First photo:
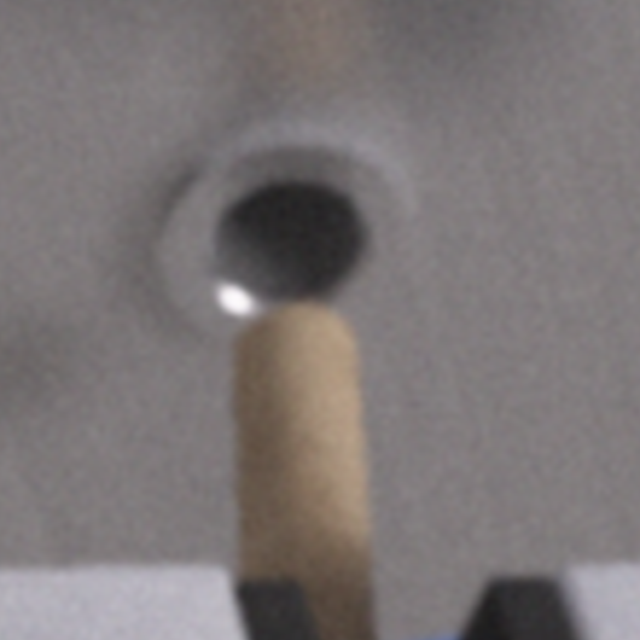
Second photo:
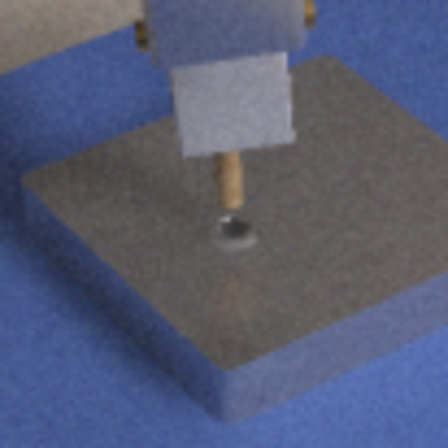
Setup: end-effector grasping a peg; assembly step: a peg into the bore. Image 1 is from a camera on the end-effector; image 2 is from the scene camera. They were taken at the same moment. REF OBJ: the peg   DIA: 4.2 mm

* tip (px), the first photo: (293, 352)
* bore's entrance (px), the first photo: (285, 248)
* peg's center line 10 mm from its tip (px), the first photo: (303, 543)
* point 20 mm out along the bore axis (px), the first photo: (292, 612)
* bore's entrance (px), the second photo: (233, 226)
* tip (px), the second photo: (229, 201)
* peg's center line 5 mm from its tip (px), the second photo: (228, 176)
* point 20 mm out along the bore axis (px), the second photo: (230, 125)
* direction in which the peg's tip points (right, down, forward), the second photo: [0.07, 0.69, 0.72]
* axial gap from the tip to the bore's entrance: 5.5 mm
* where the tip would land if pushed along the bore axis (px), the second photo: (230, 227)
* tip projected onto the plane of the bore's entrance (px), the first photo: (291, 261)

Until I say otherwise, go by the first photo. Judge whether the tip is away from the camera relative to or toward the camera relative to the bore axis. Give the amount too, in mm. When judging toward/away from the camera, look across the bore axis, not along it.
away, 0.6 mm

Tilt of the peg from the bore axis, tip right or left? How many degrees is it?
left, 1 degree

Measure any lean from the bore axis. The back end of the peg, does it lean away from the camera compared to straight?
Yes

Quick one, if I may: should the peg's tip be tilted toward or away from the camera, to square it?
Away

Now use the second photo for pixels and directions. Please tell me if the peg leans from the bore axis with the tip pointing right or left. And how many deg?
right, 2 degrees
